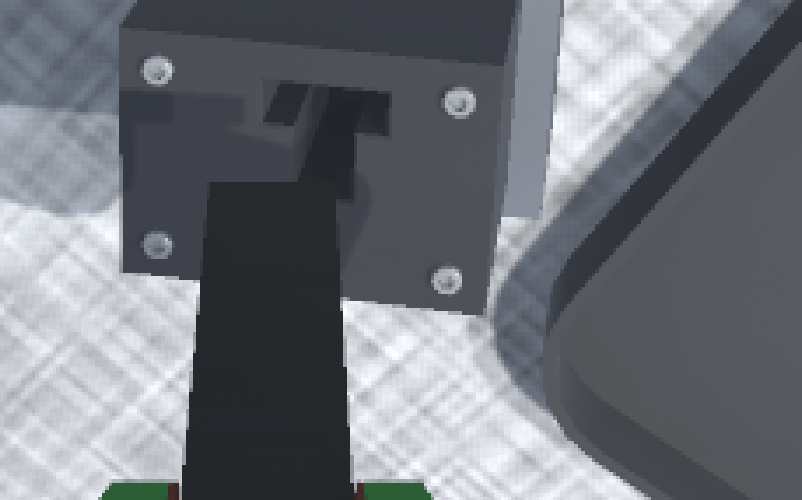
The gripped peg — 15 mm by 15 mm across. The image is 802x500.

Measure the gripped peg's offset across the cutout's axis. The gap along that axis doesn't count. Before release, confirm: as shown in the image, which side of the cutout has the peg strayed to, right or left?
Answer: Left
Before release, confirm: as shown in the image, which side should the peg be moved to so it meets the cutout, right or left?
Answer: Right
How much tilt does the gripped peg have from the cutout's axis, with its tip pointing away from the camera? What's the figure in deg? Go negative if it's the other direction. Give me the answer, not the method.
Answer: 7
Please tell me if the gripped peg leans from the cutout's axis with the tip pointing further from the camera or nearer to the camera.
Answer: further
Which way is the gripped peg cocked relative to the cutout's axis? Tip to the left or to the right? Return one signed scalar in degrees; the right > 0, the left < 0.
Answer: -9
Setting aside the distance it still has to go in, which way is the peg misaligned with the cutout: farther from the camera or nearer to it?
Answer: Nearer
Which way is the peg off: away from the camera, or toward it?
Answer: toward
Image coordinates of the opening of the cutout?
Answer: (322, 144)
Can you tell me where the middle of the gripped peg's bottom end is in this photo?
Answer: (272, 235)
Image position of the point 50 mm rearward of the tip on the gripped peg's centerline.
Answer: (268, 467)
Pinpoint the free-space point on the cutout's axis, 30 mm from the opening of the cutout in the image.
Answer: (281, 255)
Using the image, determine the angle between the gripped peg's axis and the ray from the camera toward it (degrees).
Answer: 26 degrees
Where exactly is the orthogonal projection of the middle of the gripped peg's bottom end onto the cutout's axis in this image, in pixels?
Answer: (282, 251)
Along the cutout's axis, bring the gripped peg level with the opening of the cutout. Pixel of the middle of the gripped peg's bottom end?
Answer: (313, 130)
